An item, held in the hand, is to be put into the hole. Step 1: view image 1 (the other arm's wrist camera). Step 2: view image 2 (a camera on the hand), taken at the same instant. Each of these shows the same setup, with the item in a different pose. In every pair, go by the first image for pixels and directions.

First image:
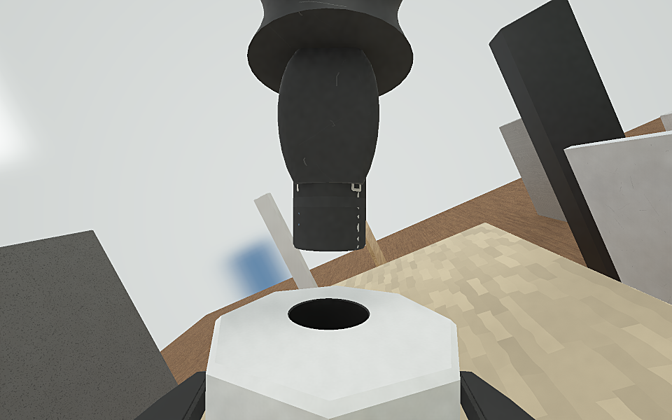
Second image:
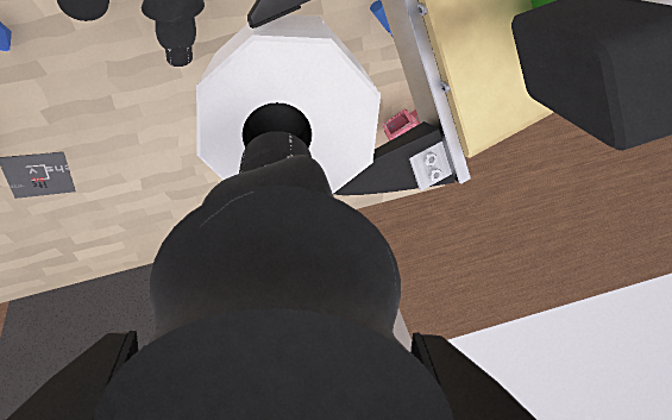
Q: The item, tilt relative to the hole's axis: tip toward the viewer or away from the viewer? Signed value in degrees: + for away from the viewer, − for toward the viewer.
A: 0.0

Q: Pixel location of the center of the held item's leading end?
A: [329, 246]

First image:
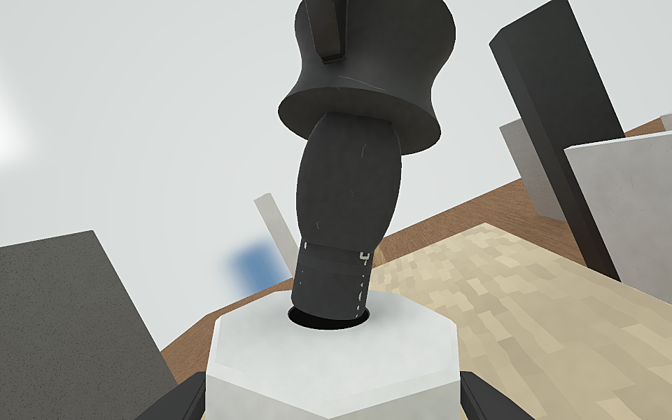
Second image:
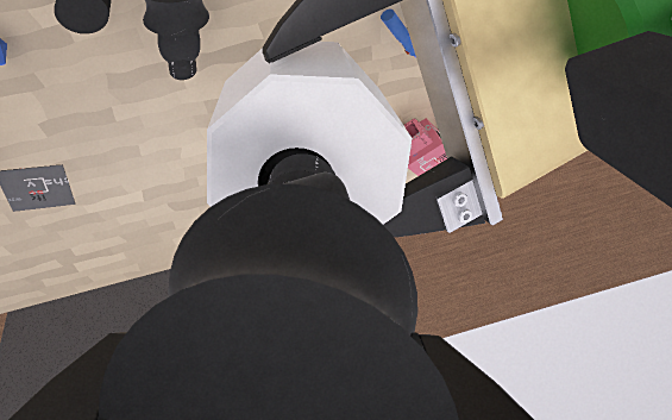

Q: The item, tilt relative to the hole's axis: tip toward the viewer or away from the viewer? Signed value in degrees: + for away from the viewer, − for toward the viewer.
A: -2.7

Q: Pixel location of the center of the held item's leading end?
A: [327, 305]

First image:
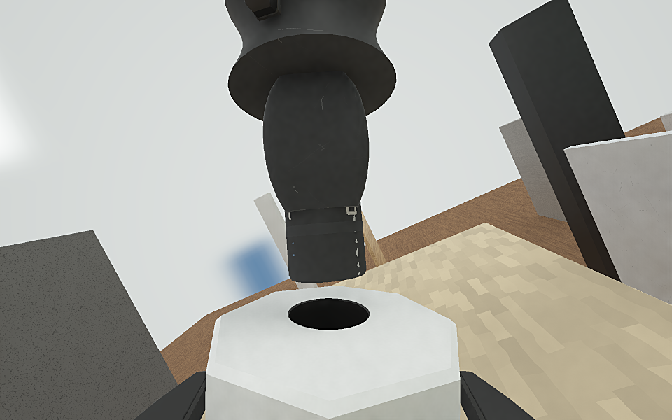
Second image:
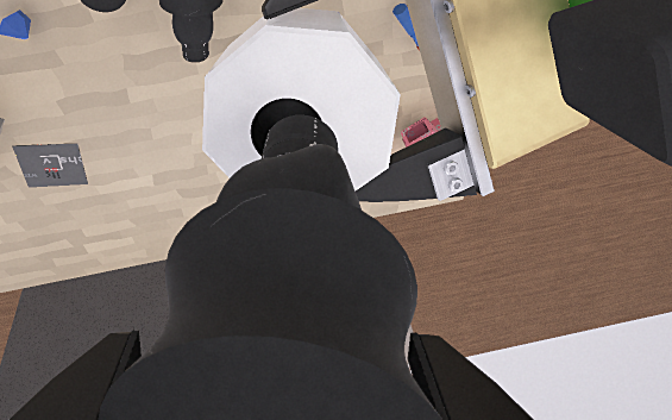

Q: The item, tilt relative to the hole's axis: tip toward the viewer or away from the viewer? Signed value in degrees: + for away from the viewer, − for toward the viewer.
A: -4.4

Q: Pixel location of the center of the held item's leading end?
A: [328, 275]

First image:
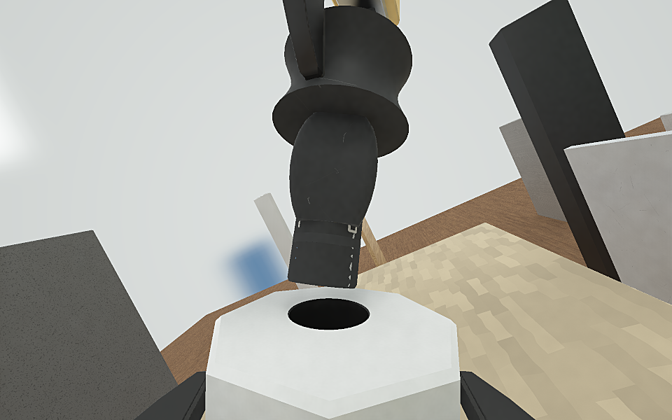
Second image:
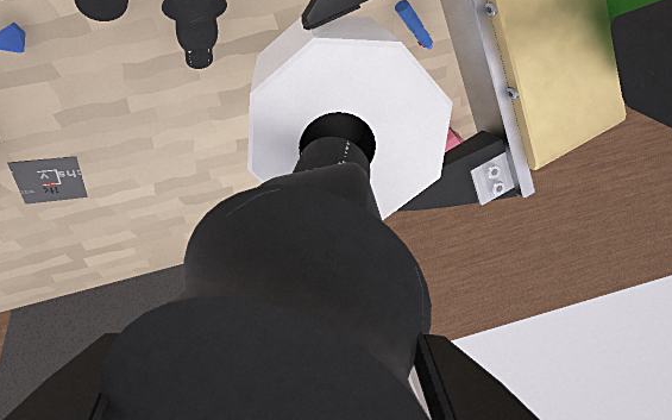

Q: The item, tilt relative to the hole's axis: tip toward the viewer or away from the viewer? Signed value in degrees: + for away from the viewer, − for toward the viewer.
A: -12.6

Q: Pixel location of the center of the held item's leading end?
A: [321, 284]
